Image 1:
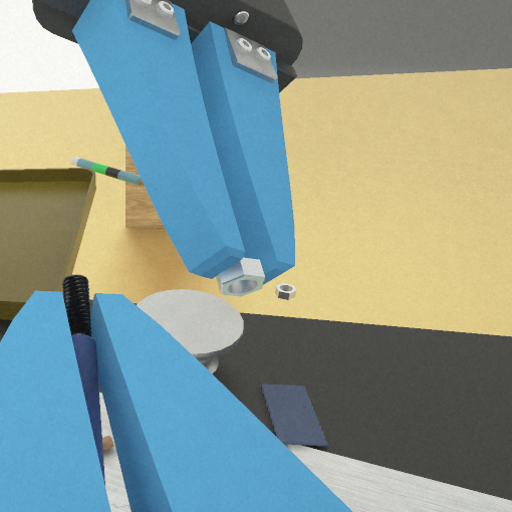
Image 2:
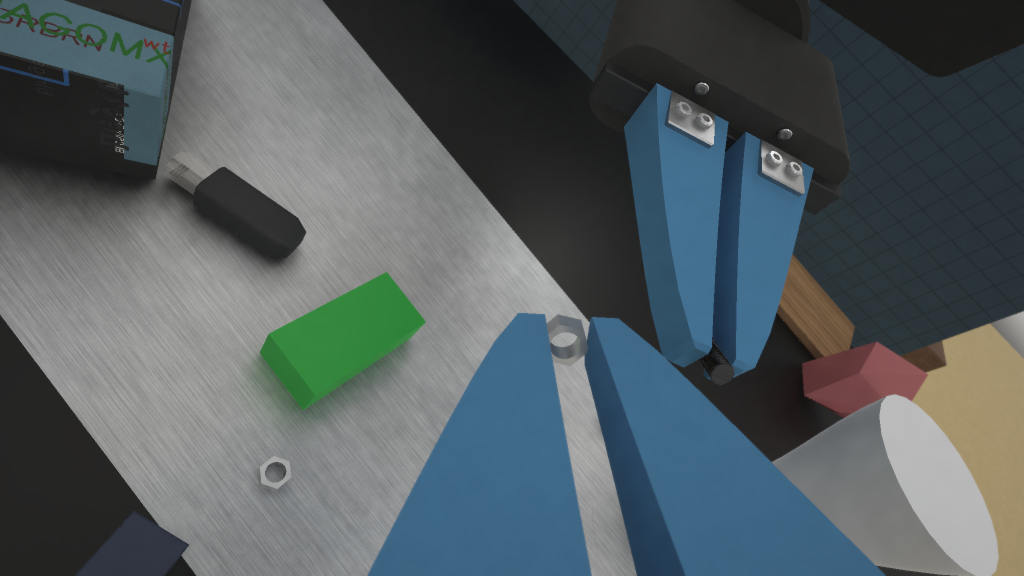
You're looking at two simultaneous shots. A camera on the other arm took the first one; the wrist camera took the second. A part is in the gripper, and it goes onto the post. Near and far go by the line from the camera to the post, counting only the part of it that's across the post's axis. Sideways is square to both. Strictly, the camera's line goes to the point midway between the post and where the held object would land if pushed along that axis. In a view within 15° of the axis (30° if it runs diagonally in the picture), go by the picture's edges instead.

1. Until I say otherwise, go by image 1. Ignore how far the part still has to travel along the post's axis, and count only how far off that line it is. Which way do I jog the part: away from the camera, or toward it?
toward
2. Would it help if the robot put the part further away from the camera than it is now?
No
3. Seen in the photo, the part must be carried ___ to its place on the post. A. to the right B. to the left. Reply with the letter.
B
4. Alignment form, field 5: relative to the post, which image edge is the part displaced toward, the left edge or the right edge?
Right edge
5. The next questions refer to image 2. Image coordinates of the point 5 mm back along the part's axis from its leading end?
(565, 345)
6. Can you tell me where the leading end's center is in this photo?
(562, 334)
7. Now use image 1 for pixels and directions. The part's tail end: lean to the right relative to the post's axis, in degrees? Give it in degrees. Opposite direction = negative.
-2
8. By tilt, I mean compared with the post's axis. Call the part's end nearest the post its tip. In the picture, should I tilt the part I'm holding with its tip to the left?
Yes
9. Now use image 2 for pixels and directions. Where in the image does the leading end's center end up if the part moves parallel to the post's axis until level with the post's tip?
(561, 327)
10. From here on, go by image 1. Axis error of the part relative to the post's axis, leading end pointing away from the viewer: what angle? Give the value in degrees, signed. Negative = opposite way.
0
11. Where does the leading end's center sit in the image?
(242, 286)
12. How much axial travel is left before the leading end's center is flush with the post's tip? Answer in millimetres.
3.5 mm
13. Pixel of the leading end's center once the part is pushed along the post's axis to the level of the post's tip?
(245, 299)
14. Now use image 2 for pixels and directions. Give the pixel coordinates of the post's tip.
(722, 374)
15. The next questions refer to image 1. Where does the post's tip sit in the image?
(75, 280)
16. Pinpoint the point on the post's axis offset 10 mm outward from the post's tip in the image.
(73, 243)
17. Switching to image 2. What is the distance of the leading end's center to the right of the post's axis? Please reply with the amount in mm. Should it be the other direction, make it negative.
-30.1
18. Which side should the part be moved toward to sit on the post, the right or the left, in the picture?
right
